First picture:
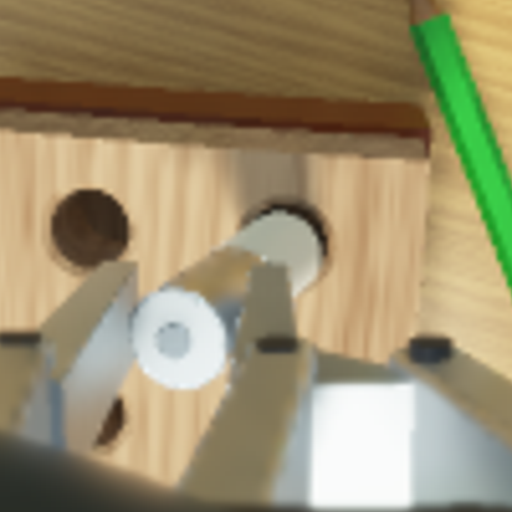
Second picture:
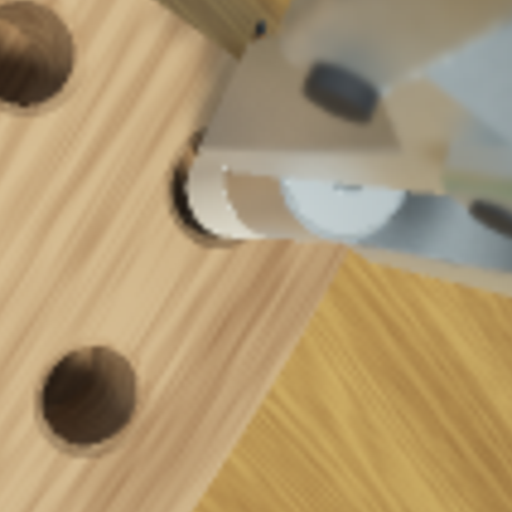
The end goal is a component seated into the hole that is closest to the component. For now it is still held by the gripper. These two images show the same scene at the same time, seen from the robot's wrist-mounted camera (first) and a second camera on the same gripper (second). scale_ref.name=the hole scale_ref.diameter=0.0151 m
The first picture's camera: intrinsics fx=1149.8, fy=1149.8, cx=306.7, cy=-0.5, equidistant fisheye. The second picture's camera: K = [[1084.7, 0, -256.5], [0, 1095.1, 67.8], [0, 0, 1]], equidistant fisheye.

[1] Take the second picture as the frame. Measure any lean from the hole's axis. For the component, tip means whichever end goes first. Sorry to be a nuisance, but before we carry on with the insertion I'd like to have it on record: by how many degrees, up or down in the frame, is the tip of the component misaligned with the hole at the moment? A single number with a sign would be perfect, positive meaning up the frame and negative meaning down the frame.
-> -3°
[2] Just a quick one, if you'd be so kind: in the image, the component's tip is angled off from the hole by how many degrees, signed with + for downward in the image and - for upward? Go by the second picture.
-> +3°
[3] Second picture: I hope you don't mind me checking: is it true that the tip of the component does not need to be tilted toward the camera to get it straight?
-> No
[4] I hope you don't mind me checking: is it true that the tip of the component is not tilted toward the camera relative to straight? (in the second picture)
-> Yes
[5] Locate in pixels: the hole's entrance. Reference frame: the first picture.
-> (285, 246)
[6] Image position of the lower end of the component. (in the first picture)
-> (281, 252)
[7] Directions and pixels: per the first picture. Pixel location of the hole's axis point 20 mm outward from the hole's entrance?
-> (275, 273)
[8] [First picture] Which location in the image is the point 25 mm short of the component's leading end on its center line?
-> (235, 290)
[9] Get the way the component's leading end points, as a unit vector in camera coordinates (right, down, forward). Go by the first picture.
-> [0.26, -0.03, 0.96]
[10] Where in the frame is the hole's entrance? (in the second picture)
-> (222, 186)
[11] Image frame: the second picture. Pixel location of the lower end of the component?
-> (234, 187)
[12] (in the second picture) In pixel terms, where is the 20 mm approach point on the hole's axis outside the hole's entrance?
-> (282, 193)
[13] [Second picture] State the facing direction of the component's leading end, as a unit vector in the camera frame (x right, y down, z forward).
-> [0.21, 0.14, 0.97]
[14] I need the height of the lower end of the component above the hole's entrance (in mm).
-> 4.7 mm
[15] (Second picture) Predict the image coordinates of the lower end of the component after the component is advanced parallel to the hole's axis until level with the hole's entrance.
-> (221, 185)
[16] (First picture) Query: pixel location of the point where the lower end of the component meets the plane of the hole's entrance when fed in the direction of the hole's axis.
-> (283, 246)
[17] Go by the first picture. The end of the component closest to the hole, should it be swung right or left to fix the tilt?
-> It should be swung left.
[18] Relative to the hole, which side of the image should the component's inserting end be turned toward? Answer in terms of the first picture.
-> Left
